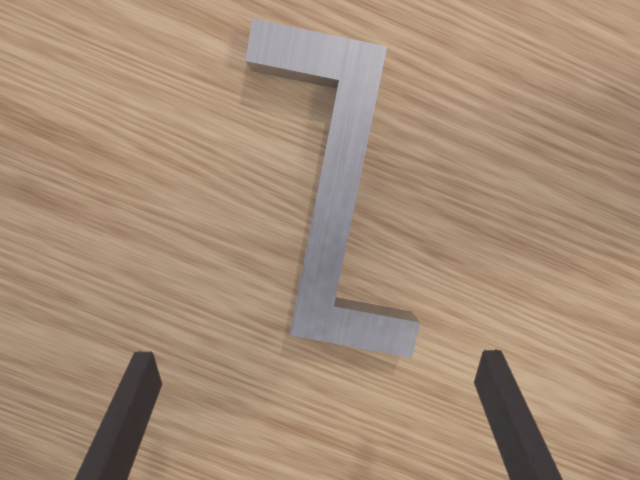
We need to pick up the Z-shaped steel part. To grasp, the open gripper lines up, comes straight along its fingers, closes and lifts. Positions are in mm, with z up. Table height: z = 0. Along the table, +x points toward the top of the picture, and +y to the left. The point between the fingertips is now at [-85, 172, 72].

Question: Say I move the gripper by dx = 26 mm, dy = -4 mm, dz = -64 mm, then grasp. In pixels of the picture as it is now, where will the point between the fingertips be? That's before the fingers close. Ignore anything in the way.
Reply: [328, 239]

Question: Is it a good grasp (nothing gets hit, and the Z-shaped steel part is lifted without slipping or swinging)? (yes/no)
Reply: yes
